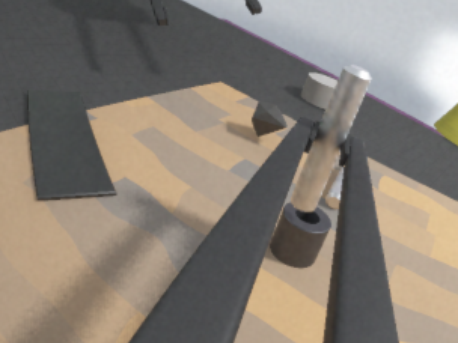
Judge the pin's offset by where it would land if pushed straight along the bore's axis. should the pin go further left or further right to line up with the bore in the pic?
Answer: further right
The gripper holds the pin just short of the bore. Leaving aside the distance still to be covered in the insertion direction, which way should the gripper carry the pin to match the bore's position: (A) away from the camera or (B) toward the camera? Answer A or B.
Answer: A
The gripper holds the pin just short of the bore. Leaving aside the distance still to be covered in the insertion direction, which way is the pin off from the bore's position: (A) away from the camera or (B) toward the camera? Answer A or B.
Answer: B
